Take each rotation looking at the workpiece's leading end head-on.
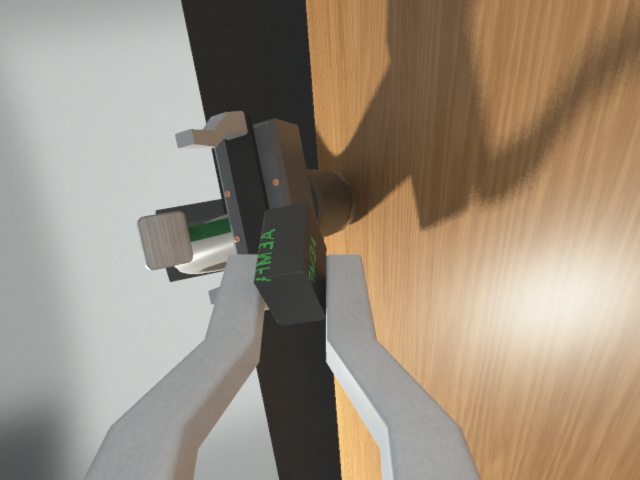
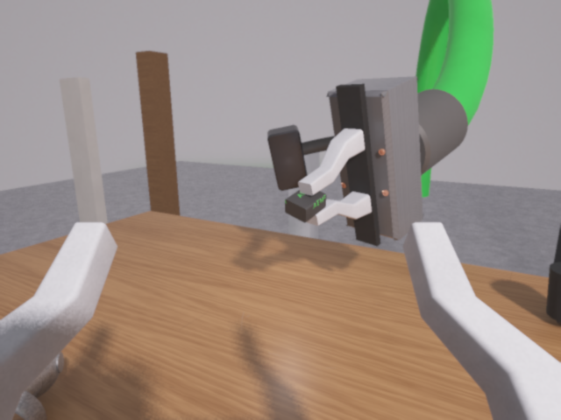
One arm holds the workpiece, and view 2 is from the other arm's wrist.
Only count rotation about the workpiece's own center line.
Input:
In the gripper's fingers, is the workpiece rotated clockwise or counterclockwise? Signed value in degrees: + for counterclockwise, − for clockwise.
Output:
-16
